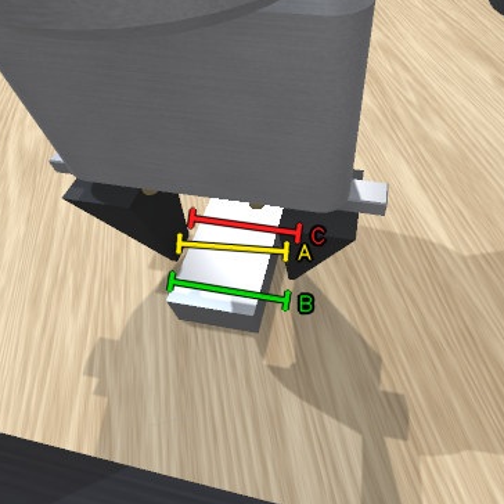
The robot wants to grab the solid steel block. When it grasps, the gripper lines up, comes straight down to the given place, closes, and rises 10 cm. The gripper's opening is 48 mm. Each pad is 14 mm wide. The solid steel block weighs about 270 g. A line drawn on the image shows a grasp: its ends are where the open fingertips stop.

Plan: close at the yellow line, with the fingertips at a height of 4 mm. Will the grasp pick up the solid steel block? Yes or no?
Yes
